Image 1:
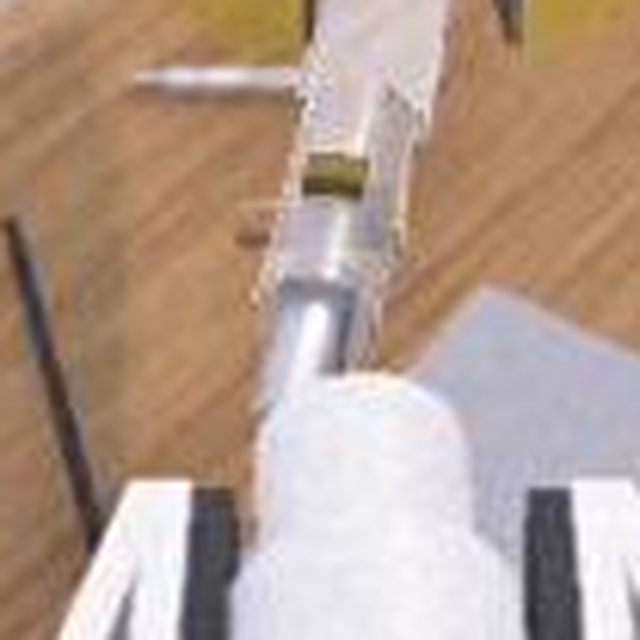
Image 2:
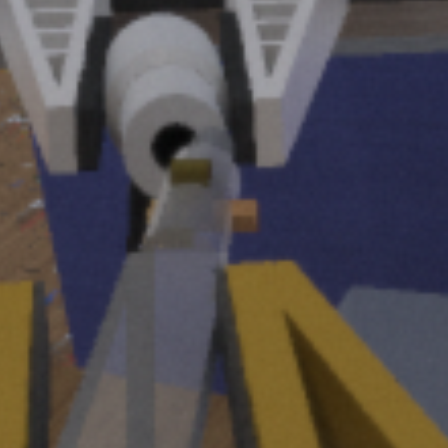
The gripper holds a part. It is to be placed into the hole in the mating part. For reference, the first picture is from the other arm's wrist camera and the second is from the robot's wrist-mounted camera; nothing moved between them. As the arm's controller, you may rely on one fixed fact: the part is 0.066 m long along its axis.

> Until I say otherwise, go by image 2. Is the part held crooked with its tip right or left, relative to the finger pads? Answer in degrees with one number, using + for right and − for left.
11

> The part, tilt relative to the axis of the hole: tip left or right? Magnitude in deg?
right, 11°

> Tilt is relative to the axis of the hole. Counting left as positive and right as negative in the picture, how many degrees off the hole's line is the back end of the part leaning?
11°
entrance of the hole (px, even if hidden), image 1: (359, 450)
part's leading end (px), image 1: (287, 433)
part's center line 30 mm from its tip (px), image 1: (372, 68)
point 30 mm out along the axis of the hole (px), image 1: (330, 81)
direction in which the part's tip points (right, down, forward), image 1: [-0.13, 0.59, -0.80]
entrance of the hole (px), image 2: (175, 147)
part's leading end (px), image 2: (212, 147)
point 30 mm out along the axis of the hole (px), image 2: (205, 304)
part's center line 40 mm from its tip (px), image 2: (148, 382)
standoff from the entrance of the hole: 1.1 mm
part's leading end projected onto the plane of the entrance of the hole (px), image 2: (211, 143)
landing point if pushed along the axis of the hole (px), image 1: (288, 449)

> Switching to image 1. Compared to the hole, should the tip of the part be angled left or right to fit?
Right.
